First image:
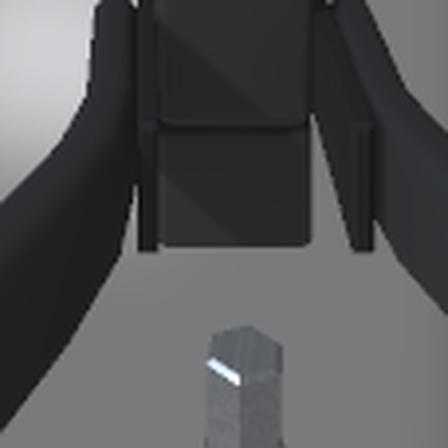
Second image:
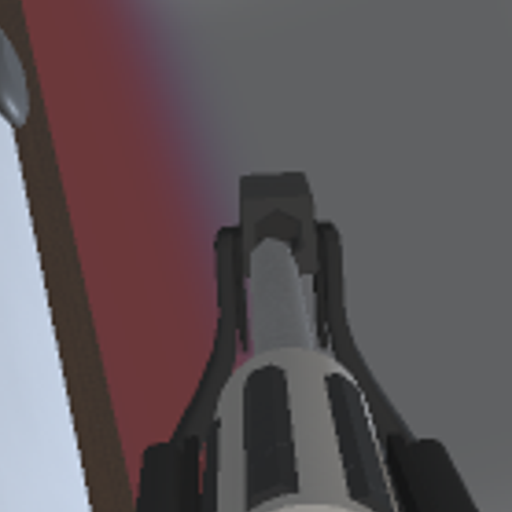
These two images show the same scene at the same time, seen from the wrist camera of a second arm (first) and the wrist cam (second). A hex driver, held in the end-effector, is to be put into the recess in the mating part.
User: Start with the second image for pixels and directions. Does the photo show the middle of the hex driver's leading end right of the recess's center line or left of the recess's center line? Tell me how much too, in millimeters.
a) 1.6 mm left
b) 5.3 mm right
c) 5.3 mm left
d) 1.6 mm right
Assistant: a
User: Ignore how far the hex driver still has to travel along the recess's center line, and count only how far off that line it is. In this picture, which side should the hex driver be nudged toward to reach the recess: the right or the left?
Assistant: It should be nudged toward the right.
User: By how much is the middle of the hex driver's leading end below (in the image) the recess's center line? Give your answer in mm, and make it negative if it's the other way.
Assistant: 0.3
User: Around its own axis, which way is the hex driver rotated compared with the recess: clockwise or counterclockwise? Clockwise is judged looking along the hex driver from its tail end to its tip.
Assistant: counterclockwise
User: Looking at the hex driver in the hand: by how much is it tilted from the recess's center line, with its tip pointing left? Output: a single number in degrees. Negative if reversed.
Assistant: 0.0
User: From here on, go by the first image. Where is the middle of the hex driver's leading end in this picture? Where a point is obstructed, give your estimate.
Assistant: [244, 350]
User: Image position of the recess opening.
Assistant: [228, 195]
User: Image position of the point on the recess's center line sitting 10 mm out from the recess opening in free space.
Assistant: [228, 295]
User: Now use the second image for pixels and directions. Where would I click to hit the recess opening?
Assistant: [278, 236]
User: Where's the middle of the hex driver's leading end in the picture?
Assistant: [272, 258]
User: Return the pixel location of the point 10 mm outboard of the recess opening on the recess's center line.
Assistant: [280, 249]
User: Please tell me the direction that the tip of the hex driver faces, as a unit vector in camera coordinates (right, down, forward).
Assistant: [0.04, -0.03, 1.00]
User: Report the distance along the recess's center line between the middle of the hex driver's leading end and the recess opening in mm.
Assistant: 15.4 mm
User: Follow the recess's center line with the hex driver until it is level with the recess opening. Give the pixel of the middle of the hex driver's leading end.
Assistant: [270, 237]
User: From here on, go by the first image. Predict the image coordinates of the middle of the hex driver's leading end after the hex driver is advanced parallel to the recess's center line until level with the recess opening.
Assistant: [245, 197]
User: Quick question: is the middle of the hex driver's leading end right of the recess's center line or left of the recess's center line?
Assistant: right
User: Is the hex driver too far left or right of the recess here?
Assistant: right
